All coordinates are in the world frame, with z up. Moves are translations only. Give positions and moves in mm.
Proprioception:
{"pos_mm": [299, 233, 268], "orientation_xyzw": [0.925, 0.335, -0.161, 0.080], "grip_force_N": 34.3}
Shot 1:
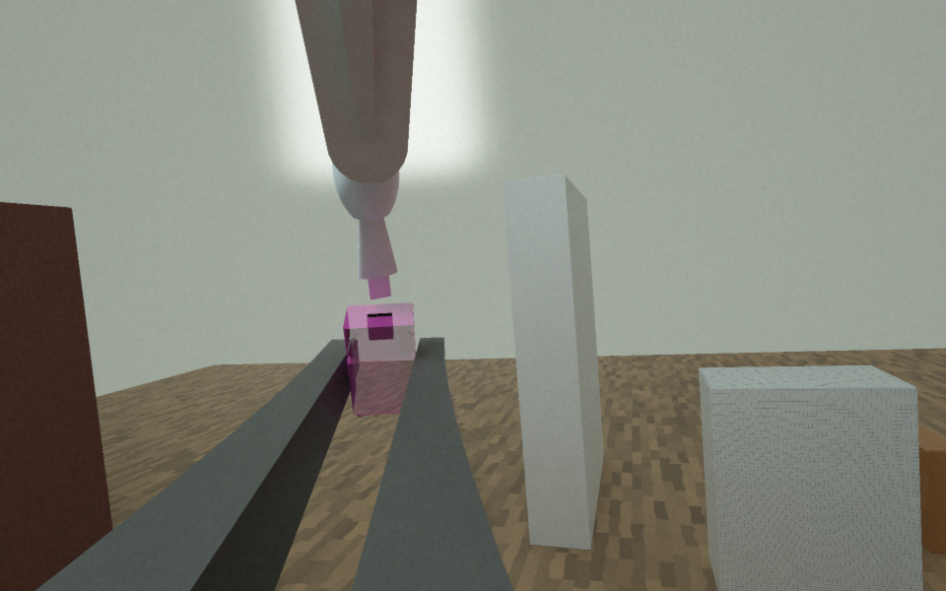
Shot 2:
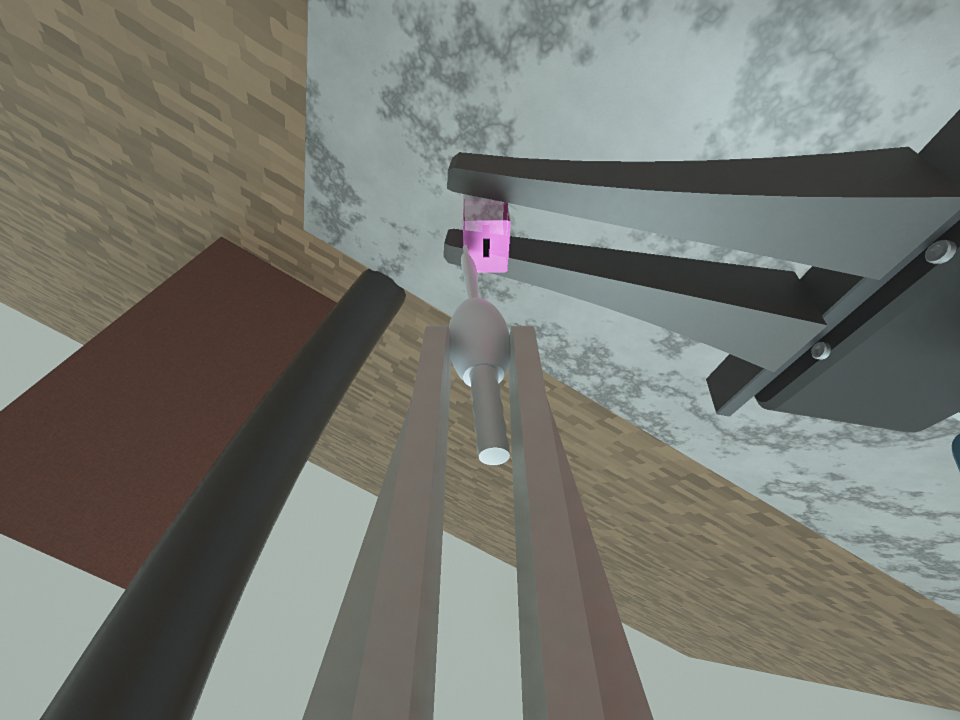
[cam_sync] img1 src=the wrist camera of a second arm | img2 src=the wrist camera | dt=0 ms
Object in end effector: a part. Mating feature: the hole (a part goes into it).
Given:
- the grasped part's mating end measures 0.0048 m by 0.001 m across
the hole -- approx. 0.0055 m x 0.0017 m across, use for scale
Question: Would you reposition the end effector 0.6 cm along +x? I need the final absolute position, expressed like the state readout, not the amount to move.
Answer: [305, 233, 268]
